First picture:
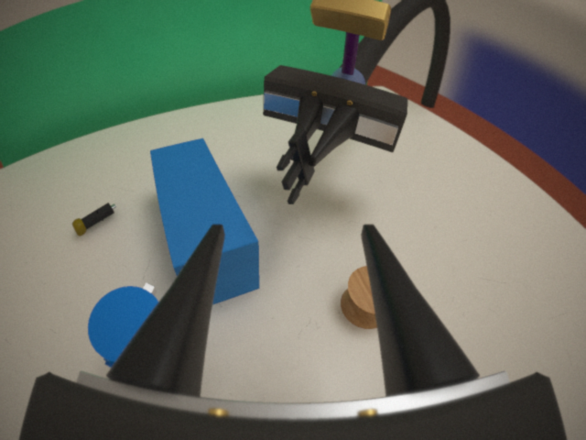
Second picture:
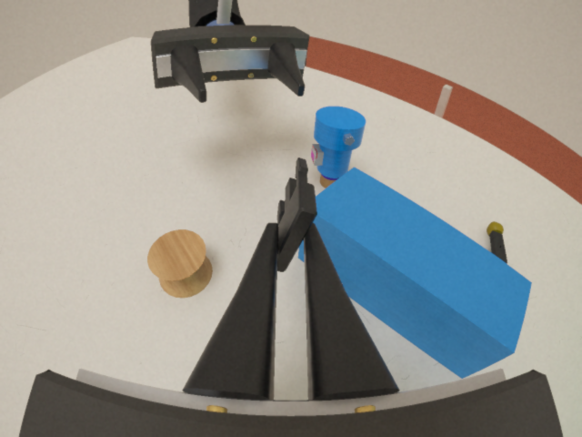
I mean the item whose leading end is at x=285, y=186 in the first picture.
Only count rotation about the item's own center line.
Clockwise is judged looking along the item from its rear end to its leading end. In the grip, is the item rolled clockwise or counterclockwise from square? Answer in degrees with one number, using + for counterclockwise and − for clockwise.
-19.6
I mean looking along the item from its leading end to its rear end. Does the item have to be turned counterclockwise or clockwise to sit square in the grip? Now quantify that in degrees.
clockwise, 19.6 deg
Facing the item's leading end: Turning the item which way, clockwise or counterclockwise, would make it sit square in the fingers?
clockwise
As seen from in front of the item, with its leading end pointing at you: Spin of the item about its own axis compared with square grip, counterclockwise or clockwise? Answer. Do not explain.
counterclockwise
